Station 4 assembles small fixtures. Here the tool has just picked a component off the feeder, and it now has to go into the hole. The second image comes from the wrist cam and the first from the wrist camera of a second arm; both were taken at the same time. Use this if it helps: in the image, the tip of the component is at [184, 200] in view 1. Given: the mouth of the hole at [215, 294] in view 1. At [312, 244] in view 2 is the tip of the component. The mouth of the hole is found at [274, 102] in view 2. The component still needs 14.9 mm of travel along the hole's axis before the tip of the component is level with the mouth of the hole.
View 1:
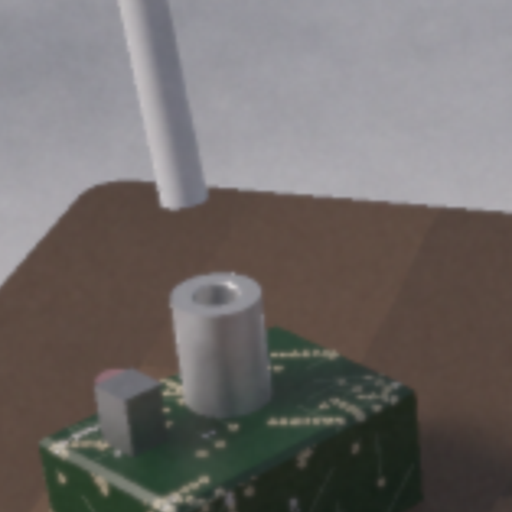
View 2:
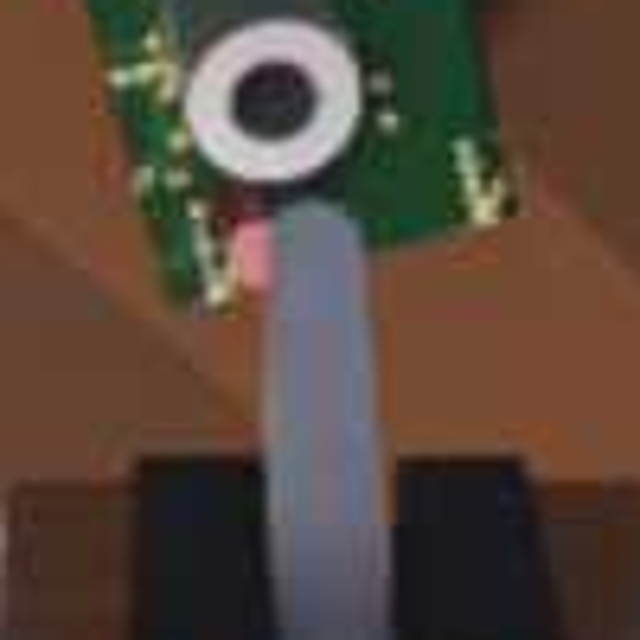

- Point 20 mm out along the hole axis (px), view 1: [199, 160]
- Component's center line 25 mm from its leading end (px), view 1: [146, 13]
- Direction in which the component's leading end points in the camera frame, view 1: [0.11, 0.85, 0.52]
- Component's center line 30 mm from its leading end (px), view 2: [326, 537]
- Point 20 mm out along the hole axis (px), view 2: [328, 246]
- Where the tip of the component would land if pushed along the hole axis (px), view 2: [273, 137]
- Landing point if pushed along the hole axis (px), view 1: [197, 300]

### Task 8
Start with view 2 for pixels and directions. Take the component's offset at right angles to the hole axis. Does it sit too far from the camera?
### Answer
Yes.

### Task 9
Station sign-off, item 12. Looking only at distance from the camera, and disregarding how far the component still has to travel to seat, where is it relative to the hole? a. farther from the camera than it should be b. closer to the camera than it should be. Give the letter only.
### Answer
a

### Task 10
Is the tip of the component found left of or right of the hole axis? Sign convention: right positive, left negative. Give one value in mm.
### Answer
-0.9

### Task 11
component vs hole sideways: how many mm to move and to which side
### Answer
0.9 mm, right

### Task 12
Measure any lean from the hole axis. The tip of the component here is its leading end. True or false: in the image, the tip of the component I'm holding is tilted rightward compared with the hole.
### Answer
True

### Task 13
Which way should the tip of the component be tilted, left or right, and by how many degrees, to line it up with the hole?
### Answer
Left, 9 degrees
